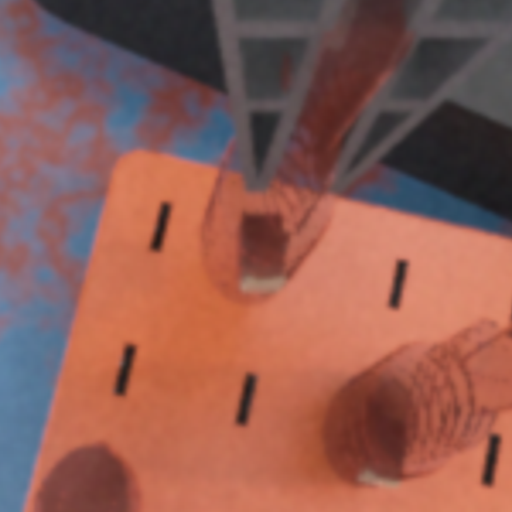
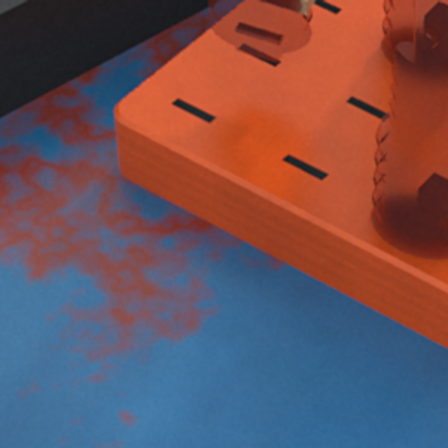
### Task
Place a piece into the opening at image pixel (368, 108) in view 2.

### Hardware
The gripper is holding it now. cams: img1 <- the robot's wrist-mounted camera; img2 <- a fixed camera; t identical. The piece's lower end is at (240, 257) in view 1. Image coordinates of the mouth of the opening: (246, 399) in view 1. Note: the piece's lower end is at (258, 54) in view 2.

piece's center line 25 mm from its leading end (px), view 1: (268, 205)
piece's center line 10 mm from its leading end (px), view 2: (259, 19)
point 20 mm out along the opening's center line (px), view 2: (372, 38)
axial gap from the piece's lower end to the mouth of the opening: 9 mm
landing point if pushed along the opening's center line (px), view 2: (259, 84)
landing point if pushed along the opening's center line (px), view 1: (232, 273)
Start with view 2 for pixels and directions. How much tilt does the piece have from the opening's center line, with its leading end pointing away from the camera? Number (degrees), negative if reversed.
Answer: 1
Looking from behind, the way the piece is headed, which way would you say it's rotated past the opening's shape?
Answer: Counterclockwise.
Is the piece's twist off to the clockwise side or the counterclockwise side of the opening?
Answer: counterclockwise
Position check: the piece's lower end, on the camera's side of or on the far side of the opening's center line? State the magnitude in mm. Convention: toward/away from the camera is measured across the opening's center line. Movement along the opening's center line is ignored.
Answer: 7 mm to the far side
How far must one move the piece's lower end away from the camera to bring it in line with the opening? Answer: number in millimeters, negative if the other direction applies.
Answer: -7
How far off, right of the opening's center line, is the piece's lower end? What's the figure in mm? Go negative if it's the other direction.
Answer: -25
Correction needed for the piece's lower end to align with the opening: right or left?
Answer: right
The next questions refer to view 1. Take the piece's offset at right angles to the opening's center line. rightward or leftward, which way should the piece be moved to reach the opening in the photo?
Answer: rightward
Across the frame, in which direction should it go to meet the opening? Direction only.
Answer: right
